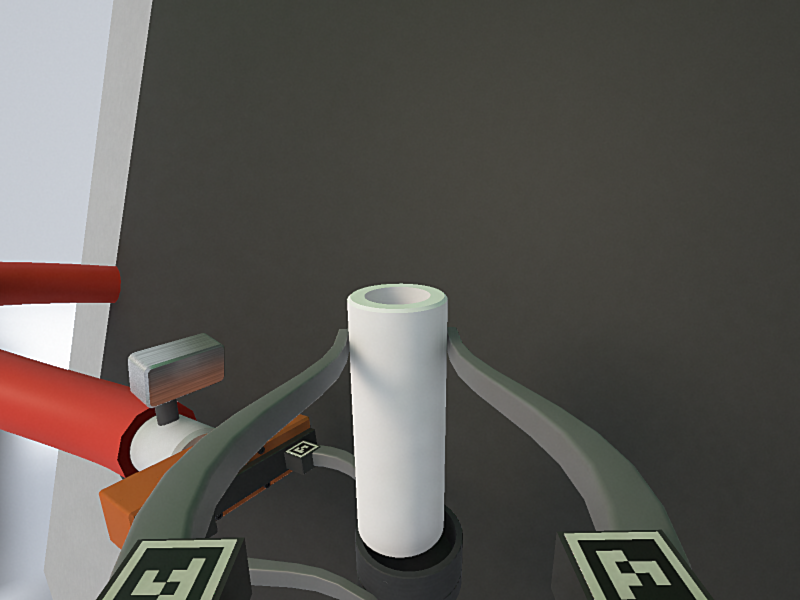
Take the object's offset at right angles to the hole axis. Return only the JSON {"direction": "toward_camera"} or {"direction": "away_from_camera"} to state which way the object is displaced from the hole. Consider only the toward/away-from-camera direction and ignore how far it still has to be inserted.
{"direction": "away_from_camera"}

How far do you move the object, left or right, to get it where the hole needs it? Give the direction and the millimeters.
3.4 mm right

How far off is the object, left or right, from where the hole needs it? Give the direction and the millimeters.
3.4 mm left

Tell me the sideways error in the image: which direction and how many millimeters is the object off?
Left, 3.4 mm
